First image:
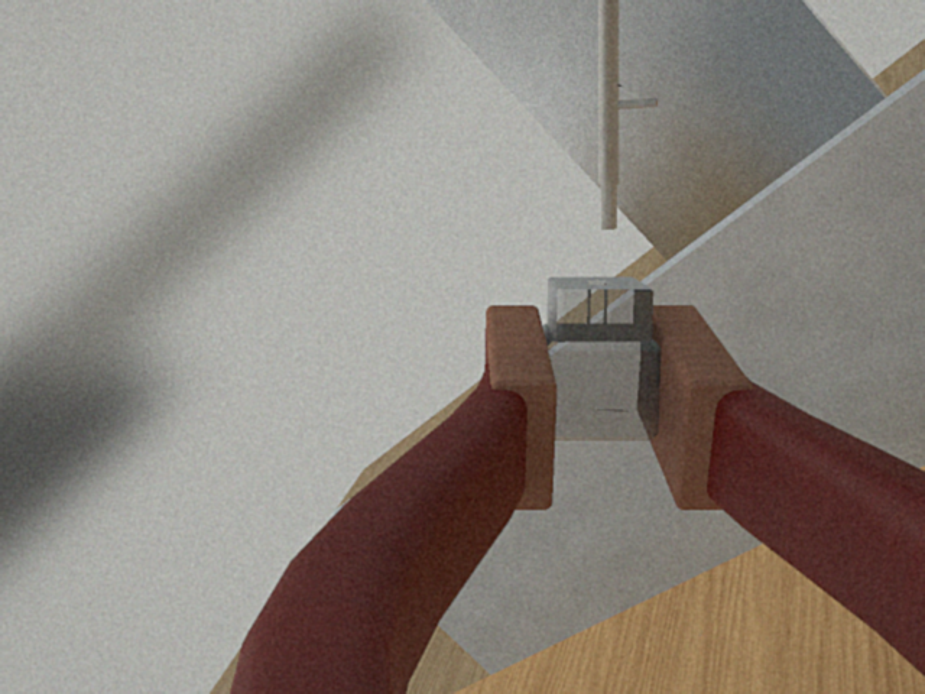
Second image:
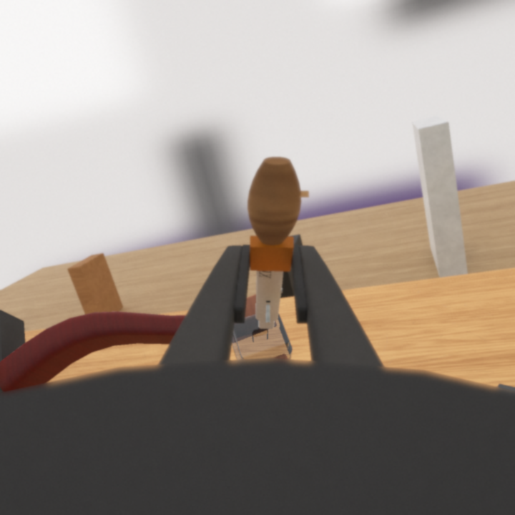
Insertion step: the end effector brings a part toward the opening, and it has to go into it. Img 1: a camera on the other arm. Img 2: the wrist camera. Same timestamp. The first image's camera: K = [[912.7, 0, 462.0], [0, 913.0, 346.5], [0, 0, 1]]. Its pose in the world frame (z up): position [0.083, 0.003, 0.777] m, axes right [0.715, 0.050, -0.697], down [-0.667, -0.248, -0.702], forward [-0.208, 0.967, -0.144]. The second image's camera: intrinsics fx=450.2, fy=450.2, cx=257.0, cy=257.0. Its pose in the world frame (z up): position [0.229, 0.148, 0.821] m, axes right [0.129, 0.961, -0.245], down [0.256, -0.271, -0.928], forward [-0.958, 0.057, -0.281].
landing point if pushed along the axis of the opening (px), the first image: (607,281)
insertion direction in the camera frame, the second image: [0.02, 0.51, 0.86]
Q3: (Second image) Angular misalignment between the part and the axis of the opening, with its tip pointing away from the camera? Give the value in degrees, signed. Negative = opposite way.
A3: -2
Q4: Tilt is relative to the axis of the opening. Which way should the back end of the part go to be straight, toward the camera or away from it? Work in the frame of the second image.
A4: Toward the camera, by 2°.
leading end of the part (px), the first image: (609,229)
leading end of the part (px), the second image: (266,326)
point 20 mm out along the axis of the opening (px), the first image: (601,157)
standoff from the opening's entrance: 8 mm
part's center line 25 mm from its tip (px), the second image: (268,293)
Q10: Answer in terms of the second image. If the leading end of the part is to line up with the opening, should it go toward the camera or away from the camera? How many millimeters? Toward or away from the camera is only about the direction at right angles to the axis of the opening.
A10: 1 mm away
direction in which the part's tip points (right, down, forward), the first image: [0.02, 0.99, 0.14]
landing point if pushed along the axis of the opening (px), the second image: (266,334)
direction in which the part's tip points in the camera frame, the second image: [-0.01, 0.54, 0.84]
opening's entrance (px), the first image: (597,282)
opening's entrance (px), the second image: (260,331)
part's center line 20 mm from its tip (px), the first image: (608,103)
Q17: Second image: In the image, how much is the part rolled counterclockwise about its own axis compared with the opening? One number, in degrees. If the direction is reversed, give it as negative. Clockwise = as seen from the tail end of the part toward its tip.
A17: -19
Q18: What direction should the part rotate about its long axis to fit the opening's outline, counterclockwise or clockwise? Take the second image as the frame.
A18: counterclockwise
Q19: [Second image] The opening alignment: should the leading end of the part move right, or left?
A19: left
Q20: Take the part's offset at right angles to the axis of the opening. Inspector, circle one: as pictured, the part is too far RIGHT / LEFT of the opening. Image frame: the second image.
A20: Right
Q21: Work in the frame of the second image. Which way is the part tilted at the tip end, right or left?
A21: Left
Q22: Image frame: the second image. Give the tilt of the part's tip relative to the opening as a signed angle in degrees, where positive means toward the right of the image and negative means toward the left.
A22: -2°
